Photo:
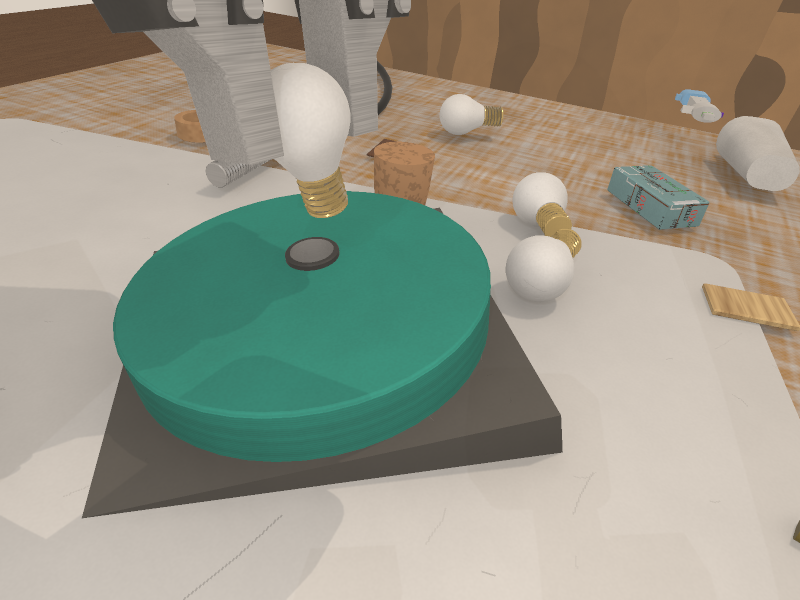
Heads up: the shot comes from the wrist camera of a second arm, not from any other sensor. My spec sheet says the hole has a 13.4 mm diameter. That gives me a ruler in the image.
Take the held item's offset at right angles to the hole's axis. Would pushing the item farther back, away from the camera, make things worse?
No

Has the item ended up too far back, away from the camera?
No

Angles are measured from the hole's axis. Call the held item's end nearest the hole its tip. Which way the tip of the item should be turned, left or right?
It should be turned to the left.

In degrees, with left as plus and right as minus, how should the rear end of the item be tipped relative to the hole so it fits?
-7°

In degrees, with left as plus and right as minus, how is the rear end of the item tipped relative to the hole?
+7°

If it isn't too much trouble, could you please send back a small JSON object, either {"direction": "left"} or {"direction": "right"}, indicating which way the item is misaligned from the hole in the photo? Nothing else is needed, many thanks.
{"direction": "right"}

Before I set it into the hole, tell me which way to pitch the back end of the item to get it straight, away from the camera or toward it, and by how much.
Away from the camera by 7°

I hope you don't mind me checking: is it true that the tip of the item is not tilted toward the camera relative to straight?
Yes

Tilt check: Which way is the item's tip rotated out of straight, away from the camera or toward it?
The tip is rotated 7° away from the camera.
